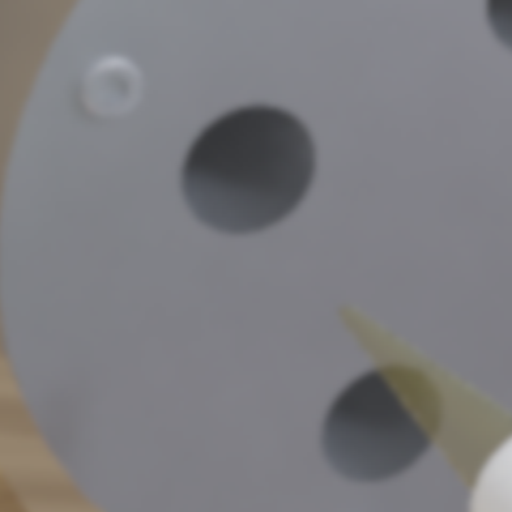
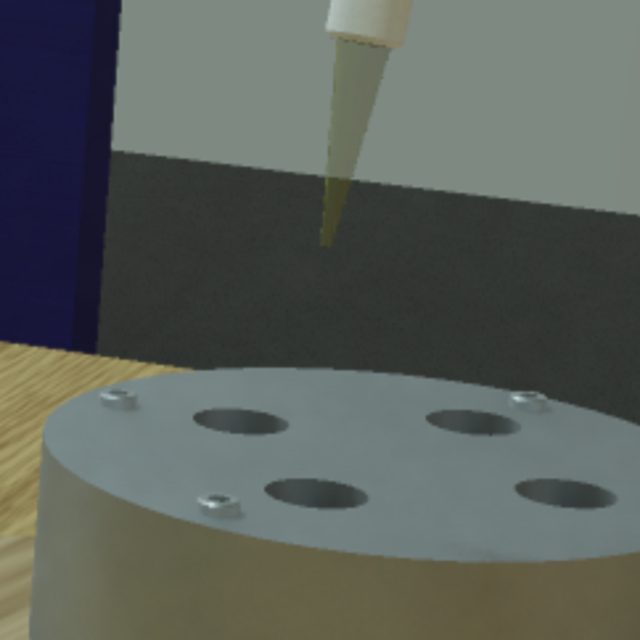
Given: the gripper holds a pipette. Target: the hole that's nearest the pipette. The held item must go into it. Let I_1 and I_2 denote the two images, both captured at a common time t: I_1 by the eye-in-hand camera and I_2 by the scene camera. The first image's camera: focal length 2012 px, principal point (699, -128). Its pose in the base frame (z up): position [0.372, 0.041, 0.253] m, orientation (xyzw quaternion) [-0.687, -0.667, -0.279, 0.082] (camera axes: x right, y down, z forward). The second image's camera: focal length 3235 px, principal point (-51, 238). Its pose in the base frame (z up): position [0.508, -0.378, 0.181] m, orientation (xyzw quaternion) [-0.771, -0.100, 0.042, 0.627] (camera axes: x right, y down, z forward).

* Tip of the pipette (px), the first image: (344, 311)
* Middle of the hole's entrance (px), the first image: (249, 170)
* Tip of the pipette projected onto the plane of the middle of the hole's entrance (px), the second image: (304, 497)
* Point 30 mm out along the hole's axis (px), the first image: (338, 280)
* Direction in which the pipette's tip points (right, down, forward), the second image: [-0.18, 0.98, 0.06]
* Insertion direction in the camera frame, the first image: [-0.49, -0.26, 0.83]
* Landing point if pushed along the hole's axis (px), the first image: (226, 160)
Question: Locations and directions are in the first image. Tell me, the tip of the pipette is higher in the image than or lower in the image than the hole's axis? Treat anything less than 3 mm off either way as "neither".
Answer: neither
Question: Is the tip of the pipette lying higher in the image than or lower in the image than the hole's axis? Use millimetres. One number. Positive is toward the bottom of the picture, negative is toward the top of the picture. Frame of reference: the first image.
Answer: -2
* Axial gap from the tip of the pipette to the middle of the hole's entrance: 40 mm
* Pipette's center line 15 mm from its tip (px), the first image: (425, 387)
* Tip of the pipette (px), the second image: (325, 246)
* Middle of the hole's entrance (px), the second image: (316, 493)
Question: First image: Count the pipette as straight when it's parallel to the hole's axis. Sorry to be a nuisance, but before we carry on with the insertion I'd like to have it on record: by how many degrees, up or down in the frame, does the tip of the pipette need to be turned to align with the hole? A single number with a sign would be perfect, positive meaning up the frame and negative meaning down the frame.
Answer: -5°
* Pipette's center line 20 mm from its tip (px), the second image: (350, 116)
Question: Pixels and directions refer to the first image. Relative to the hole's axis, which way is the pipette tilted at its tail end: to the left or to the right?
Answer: Right
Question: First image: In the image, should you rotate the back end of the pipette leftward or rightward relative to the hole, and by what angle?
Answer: Leftward, 10°
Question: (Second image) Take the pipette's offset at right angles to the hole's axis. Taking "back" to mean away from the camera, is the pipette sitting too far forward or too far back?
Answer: too far forward
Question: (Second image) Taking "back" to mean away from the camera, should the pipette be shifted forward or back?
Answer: back
